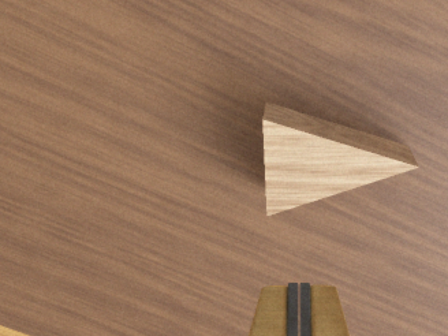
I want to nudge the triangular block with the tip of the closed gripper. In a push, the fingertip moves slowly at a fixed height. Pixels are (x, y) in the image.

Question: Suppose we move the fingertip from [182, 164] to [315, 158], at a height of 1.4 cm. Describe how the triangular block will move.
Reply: It slides along with almost no turn.
